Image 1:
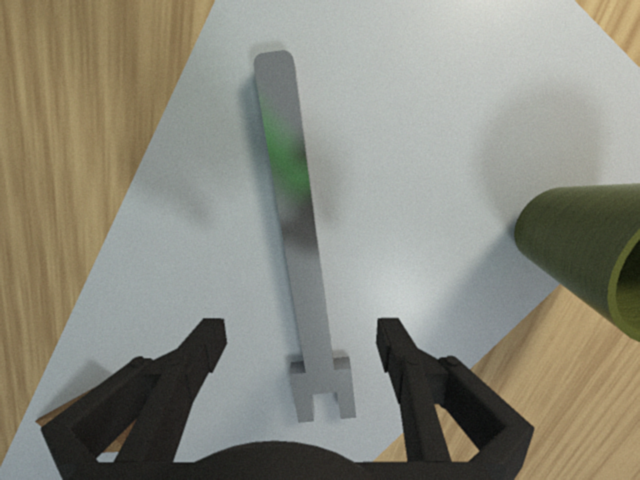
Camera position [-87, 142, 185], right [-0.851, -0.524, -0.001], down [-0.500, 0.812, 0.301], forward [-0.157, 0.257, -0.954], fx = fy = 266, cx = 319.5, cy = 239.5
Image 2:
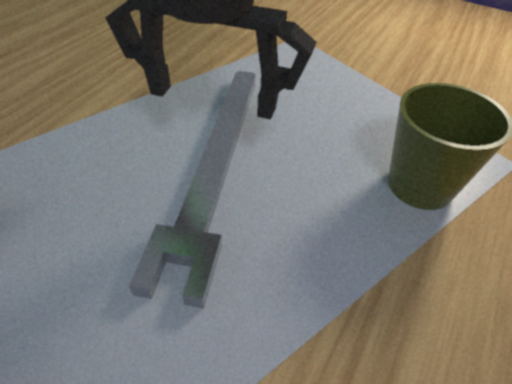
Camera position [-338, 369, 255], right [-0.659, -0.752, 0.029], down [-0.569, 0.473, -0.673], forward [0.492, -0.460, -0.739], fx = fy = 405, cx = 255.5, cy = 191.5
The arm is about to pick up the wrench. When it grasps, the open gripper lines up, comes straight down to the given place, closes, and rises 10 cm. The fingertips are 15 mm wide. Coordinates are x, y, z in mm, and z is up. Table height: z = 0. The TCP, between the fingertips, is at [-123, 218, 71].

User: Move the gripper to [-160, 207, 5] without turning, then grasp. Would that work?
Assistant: No

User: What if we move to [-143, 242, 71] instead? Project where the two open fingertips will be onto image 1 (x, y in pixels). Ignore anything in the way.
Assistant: [240, 378] and [381, 378]

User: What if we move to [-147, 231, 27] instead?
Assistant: [271, 320] and [381, 320]

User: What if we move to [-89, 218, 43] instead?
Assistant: [188, 275] and [318, 274]
